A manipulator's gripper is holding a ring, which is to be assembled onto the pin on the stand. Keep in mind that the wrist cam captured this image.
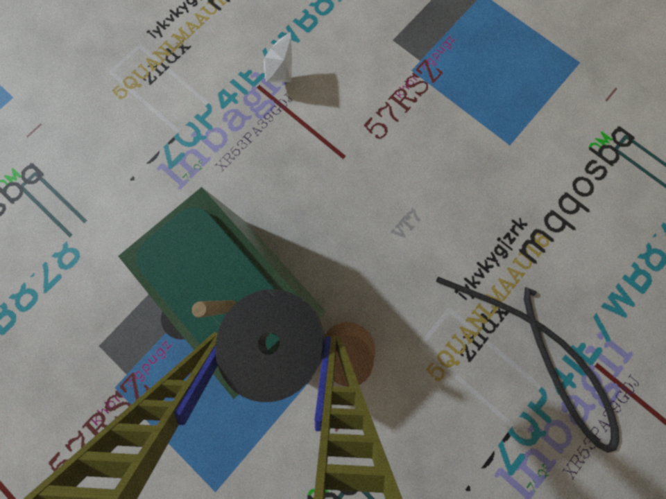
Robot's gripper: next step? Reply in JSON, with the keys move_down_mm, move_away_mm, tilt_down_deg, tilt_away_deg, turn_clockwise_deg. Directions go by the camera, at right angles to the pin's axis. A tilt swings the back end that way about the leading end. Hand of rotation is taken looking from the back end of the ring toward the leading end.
{"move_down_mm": -19.3, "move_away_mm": 31.4, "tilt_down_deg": 7, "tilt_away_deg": -1, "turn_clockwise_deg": 0}
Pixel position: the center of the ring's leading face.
(275, 342)
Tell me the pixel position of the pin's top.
(199, 309)
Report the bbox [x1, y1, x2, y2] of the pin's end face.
[191, 301, 207, 317]
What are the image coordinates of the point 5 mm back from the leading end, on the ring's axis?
(271, 342)
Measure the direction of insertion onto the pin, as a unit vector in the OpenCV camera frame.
[0.01, 0.15, 0.99]
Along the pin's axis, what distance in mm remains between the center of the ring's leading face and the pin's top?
19 mm
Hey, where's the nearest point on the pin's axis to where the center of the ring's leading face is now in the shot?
(175, 312)
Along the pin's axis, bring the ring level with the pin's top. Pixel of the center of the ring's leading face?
(284, 335)
